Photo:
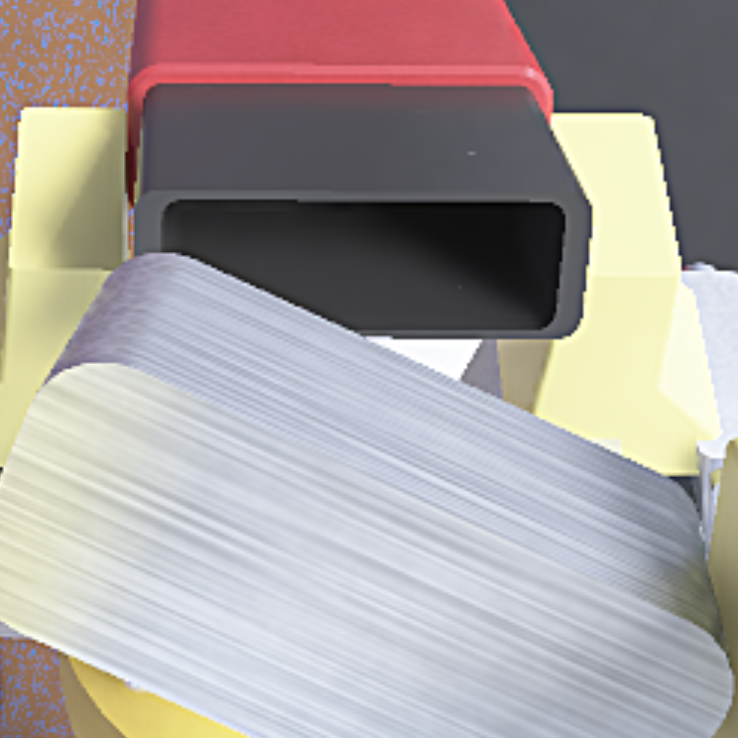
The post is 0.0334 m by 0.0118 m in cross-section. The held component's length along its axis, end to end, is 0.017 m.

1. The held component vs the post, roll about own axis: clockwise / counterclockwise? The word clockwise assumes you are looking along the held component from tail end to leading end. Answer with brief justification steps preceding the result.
Across its leading end, its midline runs from (74, 347) to (656, 613)
Matched to the post, that would run from (53, 455) to (695, 507)
So it's rolled about 22° clockwise
Answer: clockwise
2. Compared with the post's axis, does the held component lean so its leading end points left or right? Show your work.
Leading end at (366, 481)
10 mm back along its center line: (353, 561)
If it were straight, that would be at (381, 573)
The difference has a component of 25.3 px left
At about 18.16 px/mm, that's 25.3 / 18.16 = 1.4 mm
Its tail end leans asin(1.4 / 10) = 8° that way, so its leading end points right
Answer: right
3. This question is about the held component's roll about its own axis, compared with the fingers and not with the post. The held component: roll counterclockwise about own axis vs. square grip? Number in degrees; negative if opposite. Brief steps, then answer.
Across its leading end, its midline runs from (74, 347) to (656, 613)
Square in the fingers, that would run from (53, 457) to (695, 506)
So it's rolled about 23° clockwise
Answer: -23
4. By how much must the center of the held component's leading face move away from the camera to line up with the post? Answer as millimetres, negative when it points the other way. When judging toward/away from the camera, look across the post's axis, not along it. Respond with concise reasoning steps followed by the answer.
Leading end at (366, 481), post at (361, 266)
Gap along the axis ≈ 27.5 mm
Pushed straight on, it lands at (334, 290)
Its miss has a component of 18.8 px away from the camera
Scale that way ≈ 12.33 px/mm
Offset = 18.8 / 12.33 = 1.5 mm
Answer: -1.5
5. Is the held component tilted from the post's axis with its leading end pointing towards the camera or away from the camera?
away
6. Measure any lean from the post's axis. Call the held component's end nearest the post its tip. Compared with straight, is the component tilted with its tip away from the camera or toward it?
It's tilted with its tip away from the camera.
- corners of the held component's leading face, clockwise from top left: (126, 226), (727, 501), (589, 718), (25, 461)
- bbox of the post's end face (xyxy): [133, 189, 596, 339]
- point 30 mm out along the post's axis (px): (402, 474)
